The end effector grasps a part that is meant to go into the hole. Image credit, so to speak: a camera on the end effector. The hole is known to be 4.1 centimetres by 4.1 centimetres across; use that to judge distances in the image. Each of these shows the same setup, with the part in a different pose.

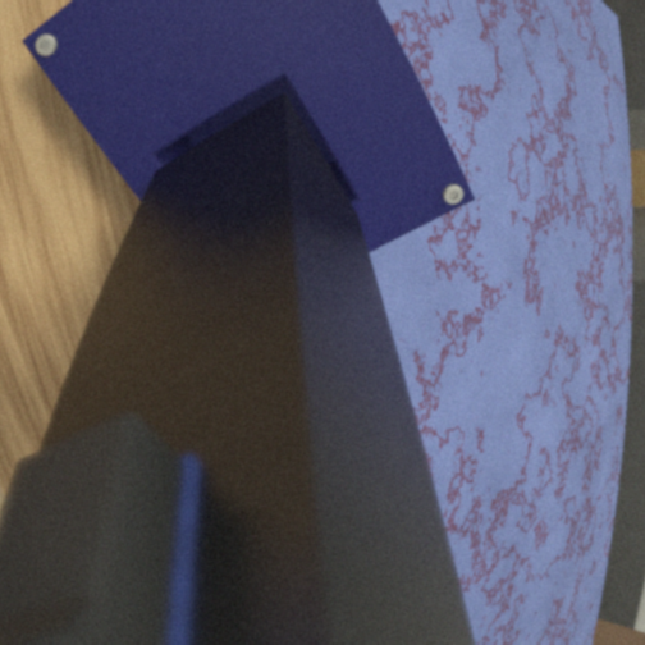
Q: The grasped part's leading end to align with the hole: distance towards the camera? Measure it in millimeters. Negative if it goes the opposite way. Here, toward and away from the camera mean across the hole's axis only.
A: 0
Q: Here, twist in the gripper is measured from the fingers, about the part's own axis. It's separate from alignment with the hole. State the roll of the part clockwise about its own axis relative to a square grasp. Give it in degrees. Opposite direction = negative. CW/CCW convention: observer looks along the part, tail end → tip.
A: -3
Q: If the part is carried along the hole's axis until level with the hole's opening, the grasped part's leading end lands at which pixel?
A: (258, 177)
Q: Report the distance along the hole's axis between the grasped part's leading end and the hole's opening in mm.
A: 9 mm

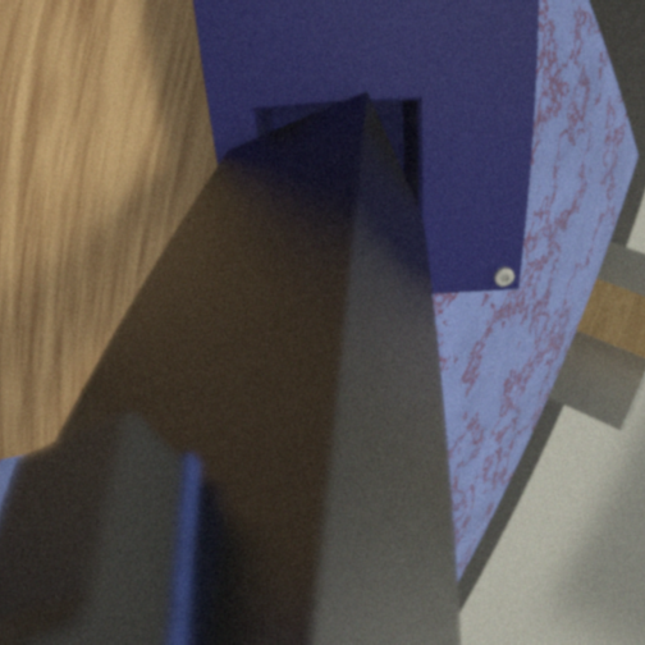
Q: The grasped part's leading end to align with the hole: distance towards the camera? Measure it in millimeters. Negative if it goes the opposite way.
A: 0
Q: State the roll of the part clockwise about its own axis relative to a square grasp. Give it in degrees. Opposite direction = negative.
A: 1
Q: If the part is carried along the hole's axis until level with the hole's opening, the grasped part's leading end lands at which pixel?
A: (328, 181)
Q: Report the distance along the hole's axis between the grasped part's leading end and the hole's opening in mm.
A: 2 mm

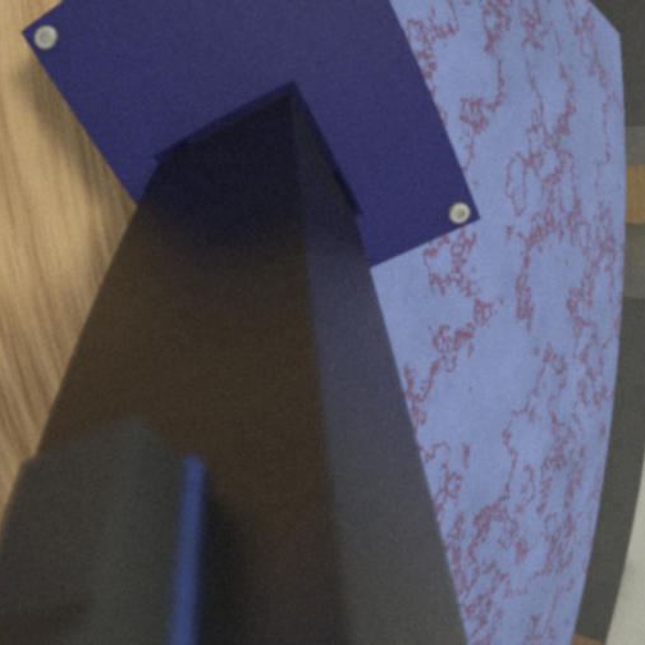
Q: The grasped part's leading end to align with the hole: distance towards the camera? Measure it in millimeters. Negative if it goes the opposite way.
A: 0
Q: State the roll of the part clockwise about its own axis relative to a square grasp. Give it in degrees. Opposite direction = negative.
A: 0
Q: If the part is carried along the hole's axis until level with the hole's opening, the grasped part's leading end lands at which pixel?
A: (258, 186)
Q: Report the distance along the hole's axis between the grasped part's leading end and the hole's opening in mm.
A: 3 mm

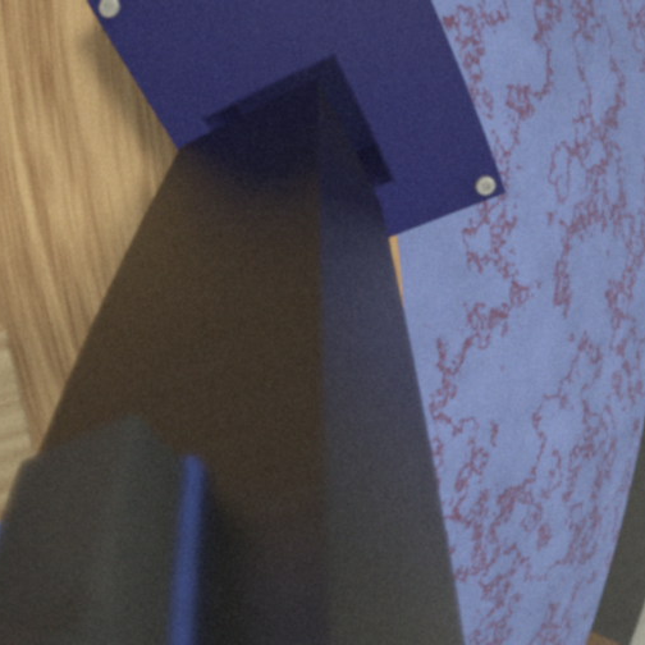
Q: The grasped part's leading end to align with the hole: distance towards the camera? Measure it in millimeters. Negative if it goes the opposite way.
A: 0
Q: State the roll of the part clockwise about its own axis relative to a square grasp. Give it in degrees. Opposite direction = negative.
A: 0
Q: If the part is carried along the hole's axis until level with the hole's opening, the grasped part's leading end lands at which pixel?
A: (289, 147)
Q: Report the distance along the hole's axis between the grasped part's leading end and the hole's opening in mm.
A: 20 mm

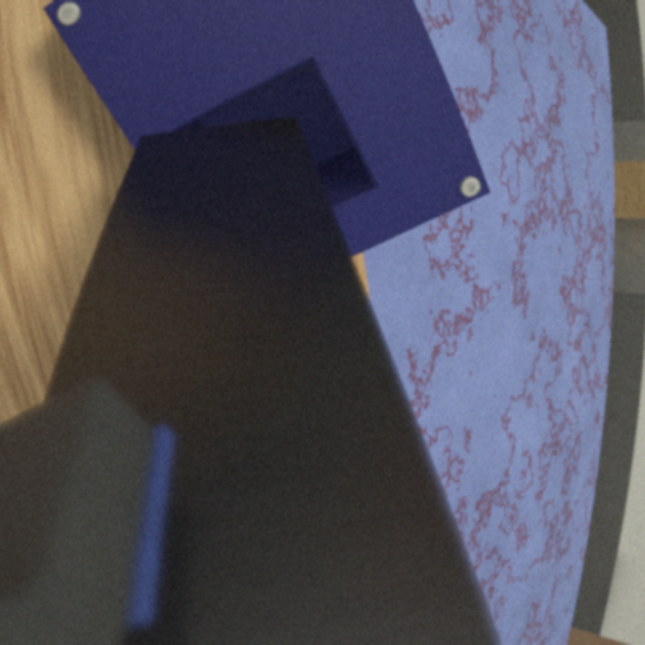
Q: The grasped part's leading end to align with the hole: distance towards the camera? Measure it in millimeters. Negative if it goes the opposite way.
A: 6
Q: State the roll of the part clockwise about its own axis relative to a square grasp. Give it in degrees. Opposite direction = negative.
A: 23
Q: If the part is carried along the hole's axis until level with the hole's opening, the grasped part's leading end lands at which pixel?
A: (227, 182)
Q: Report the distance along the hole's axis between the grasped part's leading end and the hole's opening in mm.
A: 9 mm

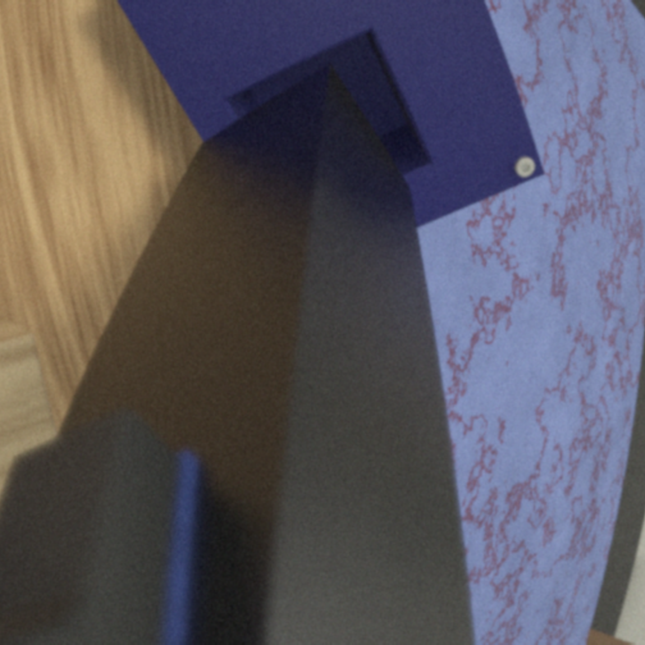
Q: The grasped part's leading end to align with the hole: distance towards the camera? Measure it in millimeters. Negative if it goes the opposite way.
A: 4
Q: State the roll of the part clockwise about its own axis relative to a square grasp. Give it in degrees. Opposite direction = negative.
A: -7
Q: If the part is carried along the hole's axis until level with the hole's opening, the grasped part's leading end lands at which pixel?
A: (305, 149)
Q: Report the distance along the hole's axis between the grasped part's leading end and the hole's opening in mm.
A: 10 mm

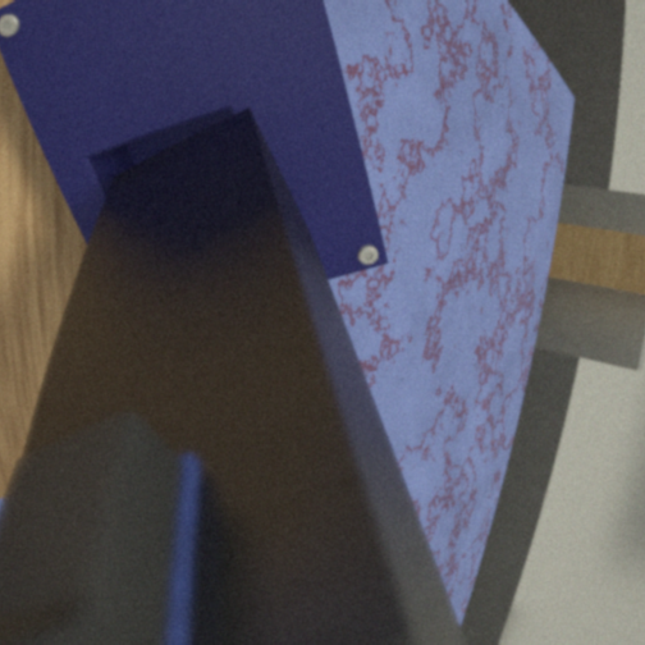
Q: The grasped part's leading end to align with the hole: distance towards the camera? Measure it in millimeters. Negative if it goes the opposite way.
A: -5
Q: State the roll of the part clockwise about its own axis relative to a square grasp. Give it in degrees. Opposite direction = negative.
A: 4
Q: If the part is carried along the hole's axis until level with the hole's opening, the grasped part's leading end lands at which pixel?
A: (215, 191)
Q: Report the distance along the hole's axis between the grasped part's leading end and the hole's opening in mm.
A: 8 mm

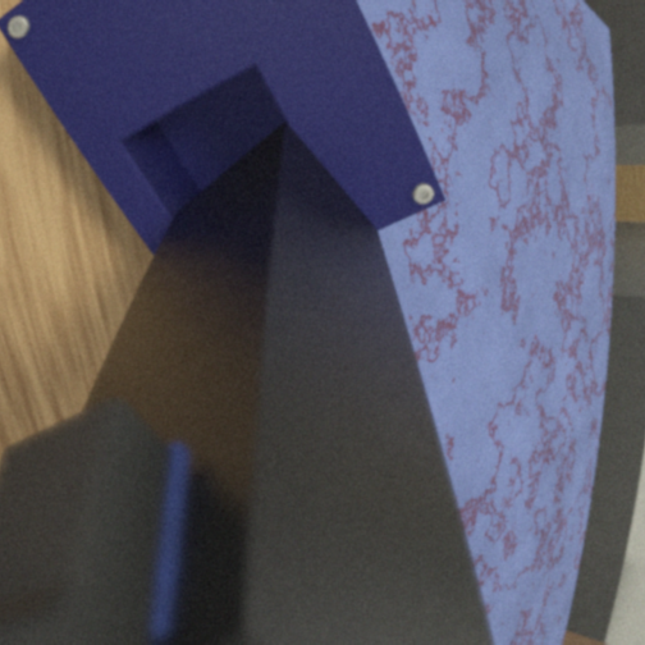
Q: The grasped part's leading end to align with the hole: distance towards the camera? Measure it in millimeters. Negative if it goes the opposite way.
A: 10
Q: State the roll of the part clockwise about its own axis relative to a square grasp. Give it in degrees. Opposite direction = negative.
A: -12
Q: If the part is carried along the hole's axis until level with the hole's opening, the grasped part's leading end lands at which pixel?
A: (276, 206)
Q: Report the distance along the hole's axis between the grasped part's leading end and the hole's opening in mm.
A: 8 mm
